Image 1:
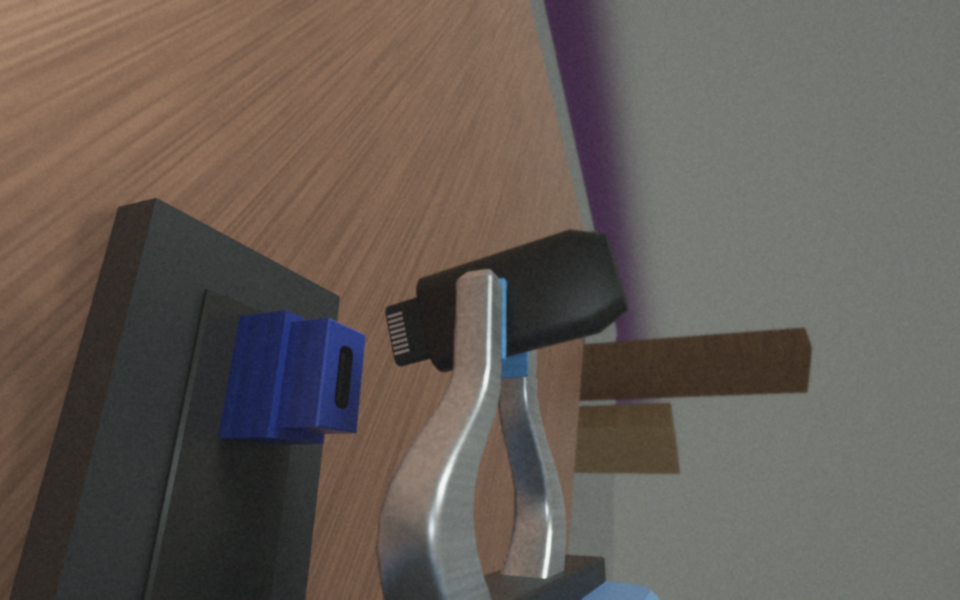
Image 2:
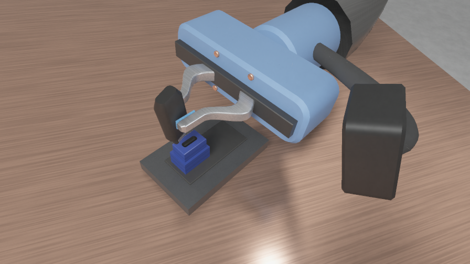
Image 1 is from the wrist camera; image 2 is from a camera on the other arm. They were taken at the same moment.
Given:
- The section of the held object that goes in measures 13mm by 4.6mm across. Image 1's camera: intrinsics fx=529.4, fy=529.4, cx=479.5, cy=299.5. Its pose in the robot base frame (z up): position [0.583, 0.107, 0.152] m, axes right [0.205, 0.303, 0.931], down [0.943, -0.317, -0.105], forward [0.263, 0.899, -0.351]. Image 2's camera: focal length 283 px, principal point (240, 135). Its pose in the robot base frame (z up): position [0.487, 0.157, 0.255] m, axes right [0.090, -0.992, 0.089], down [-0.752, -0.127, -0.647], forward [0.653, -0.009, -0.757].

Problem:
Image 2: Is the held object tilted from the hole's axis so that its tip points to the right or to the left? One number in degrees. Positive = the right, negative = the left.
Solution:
6
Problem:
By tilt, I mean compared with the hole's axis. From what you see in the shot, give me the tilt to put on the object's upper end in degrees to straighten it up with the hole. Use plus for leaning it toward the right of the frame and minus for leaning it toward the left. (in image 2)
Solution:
6°
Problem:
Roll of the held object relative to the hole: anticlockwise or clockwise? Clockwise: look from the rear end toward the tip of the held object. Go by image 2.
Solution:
anticlockwise
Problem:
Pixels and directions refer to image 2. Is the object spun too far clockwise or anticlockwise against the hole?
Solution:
anticlockwise
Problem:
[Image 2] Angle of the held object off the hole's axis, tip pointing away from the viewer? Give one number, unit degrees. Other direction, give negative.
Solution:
7
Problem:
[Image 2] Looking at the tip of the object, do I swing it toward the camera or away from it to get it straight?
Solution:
Toward
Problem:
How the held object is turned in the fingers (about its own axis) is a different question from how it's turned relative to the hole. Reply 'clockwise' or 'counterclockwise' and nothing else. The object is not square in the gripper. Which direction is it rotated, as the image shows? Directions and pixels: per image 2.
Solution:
counterclockwise
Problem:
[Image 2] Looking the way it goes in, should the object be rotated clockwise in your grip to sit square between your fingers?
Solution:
Yes
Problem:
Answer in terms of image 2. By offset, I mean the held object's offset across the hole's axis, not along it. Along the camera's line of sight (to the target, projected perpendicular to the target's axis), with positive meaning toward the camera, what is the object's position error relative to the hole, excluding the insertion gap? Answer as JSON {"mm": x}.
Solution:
{"mm": 5}
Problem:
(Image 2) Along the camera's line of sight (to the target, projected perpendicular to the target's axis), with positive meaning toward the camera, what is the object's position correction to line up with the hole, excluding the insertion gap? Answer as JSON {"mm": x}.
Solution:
{"mm": -5}
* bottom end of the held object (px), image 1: (394, 336)
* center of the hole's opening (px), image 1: (344, 376)
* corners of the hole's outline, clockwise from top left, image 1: (340, 343), (353, 348), (347, 410), (333, 406)
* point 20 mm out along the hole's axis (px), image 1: (428, 371)
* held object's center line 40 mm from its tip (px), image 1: (577, 283)
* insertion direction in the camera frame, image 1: [-0.93, 0.10, 0.35]
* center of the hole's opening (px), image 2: (189, 141)
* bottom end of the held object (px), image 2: (180, 137)
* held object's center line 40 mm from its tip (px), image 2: (168, 102)
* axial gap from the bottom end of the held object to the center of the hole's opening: 11 mm
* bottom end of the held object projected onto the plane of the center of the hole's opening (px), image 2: (181, 146)
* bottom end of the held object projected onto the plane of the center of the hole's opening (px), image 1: (348, 340)
